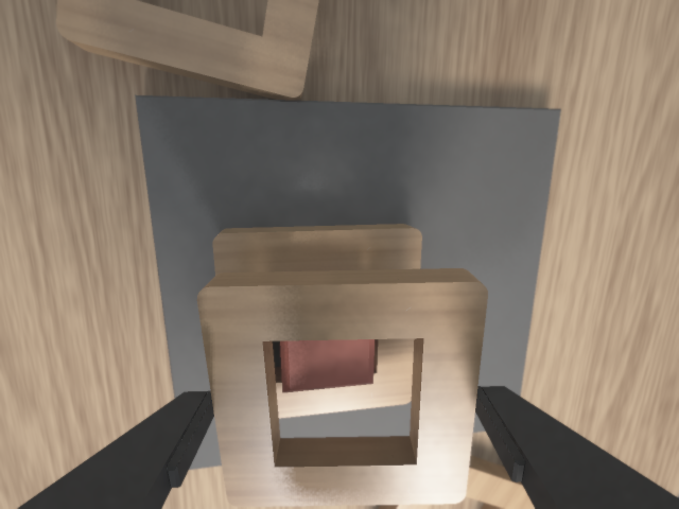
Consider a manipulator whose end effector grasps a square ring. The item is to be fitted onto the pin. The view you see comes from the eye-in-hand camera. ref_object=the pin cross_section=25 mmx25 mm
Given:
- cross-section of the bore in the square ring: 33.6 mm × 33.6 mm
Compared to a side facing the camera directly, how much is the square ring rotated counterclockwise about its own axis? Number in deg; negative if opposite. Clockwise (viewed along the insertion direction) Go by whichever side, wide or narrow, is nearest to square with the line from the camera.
0
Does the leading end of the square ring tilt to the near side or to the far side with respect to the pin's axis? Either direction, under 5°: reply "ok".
ok
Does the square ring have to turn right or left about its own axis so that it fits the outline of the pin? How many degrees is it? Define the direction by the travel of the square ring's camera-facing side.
1° right
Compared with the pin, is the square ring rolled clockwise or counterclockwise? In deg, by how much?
1° counterclockwise
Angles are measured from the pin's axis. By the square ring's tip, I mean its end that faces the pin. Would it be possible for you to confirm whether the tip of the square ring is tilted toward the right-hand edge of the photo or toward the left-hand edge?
It is tilted toward the right-hand edge.
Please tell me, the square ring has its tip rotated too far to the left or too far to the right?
Too far to the right.
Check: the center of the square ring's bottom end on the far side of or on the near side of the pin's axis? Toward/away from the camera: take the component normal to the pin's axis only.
far side
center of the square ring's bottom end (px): (343, 381)
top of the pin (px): (329, 350)
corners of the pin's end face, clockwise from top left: (287, 315), (370, 310), (368, 382), (289, 390)
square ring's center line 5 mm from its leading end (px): (344, 395)
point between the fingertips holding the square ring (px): (344, 395)
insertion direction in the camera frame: [-0.16, -0.23, 0.96]
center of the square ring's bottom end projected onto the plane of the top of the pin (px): (339, 368)
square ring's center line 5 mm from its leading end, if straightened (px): (347, 394)
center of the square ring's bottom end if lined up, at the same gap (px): (333, 363)
